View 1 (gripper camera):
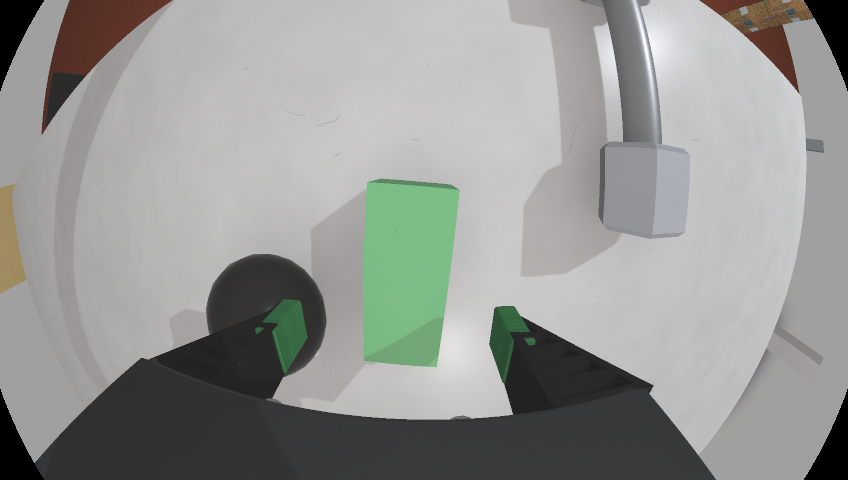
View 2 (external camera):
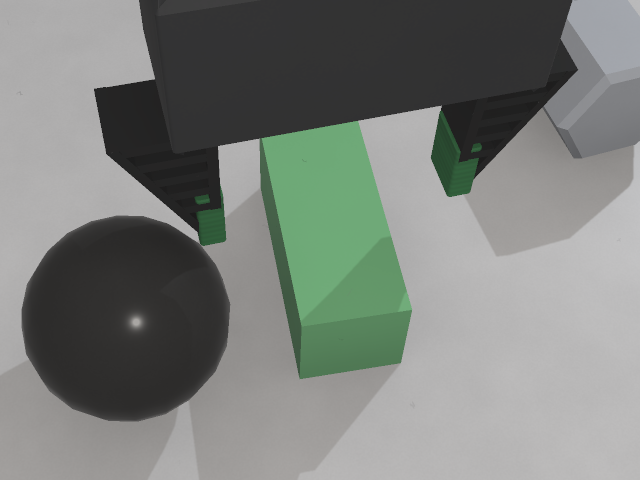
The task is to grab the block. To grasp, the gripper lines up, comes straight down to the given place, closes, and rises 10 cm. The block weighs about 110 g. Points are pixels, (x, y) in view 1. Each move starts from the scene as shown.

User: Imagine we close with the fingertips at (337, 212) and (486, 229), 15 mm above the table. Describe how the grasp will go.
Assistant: It's held firmly, and lifts cleanly.

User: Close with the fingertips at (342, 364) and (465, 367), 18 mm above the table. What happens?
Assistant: The fingers miss it, and close on air.

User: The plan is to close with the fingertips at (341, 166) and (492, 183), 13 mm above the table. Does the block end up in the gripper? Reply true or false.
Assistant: true

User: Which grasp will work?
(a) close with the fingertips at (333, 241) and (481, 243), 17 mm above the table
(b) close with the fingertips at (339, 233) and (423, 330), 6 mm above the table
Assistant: (a)
